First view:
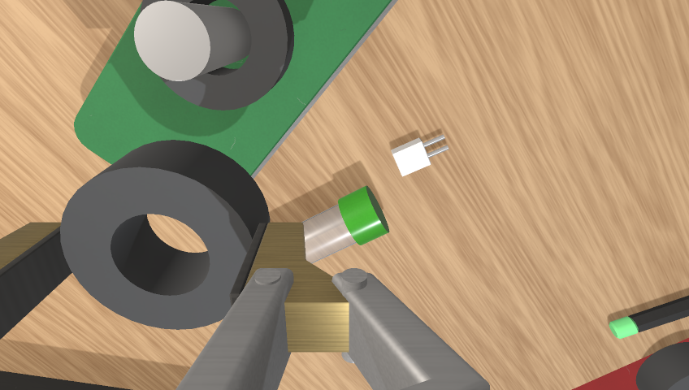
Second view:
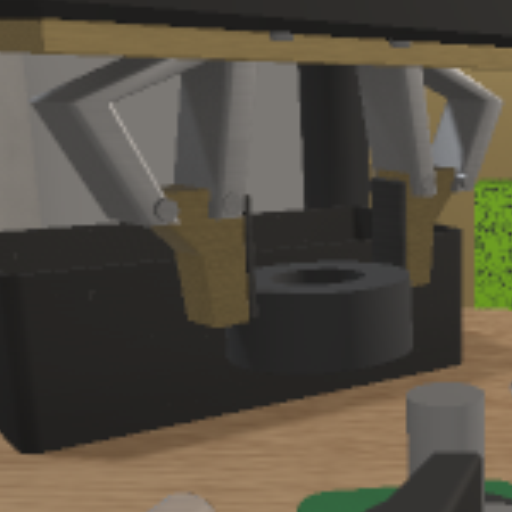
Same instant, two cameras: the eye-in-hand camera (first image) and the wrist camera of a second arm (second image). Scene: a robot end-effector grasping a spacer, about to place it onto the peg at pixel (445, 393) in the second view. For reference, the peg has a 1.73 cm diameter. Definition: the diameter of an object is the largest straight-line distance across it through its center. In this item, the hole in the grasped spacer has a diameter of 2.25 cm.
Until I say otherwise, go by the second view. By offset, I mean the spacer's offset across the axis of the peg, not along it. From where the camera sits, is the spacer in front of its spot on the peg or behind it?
behind
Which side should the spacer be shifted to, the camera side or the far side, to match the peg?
The camera side, 34.7 mm.
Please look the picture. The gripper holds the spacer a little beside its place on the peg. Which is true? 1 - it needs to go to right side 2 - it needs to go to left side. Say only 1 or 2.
1
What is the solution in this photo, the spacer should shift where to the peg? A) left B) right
B
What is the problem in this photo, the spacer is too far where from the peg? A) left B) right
A
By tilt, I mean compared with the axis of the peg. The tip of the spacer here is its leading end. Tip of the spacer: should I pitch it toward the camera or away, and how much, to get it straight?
Away, 2°
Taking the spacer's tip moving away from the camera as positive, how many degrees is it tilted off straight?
-2°
